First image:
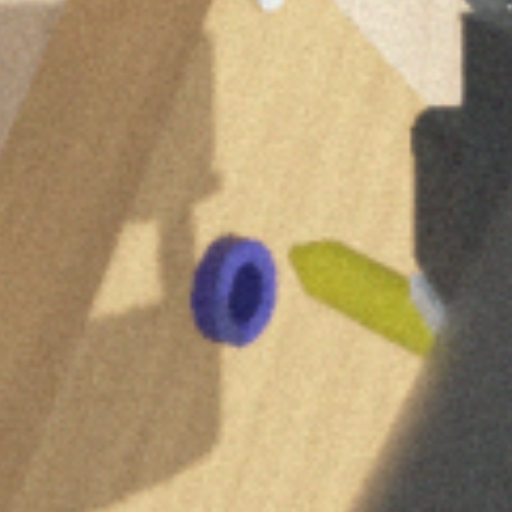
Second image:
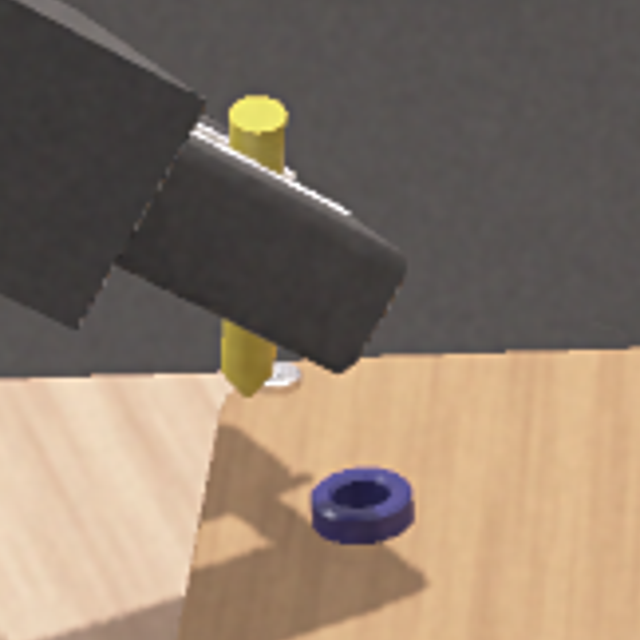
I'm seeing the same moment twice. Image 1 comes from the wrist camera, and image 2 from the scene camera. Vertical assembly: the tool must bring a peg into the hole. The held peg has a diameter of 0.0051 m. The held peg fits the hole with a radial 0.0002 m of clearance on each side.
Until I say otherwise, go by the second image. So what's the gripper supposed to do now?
Swing the peg's rear end 6° left and 14° away from the camera, pivoting on its tip. Shift the peg 9.9 mm right and 3.1 mm towards the camera. Then guide it straight in.
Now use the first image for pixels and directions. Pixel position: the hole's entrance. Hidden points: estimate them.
(249, 294)
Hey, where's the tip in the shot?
(292, 251)
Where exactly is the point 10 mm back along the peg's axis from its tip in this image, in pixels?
(394, 306)
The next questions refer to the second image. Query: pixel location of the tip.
(247, 392)
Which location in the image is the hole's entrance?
(361, 491)
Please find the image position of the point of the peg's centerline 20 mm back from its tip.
(253, 230)
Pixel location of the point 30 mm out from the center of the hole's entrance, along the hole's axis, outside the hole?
(336, 208)
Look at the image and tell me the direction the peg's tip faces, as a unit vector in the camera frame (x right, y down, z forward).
[-0.03, 0.77, 0.64]
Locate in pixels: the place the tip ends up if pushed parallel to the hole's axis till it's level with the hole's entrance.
(255, 484)
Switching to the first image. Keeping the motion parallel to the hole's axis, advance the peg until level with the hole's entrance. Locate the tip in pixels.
(199, 231)
